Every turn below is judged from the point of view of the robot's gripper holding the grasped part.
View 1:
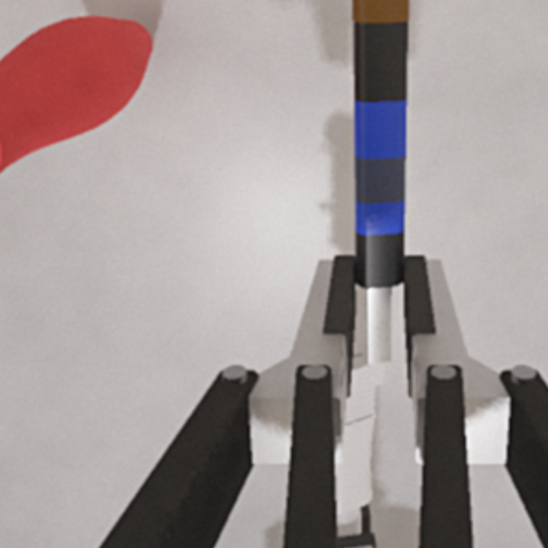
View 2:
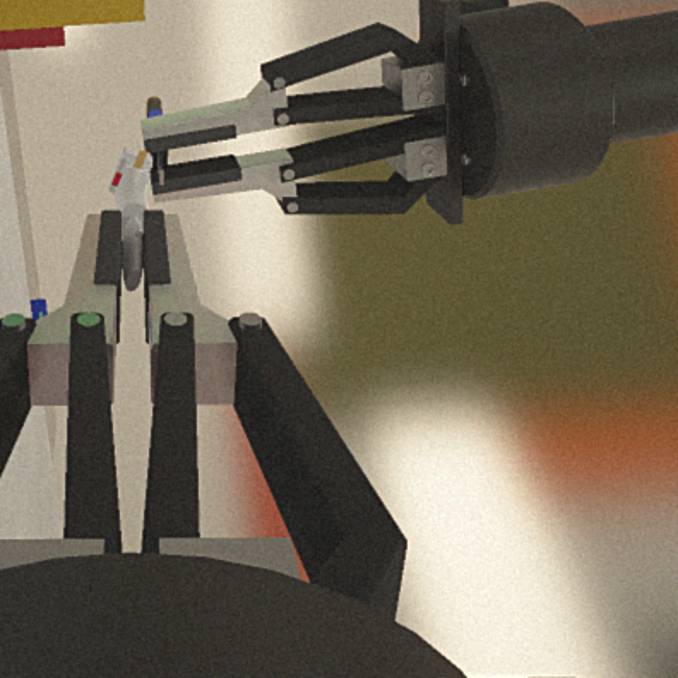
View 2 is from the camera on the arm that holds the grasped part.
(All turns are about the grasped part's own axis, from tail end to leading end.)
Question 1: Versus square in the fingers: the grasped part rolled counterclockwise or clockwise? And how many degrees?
clockwise, 22°
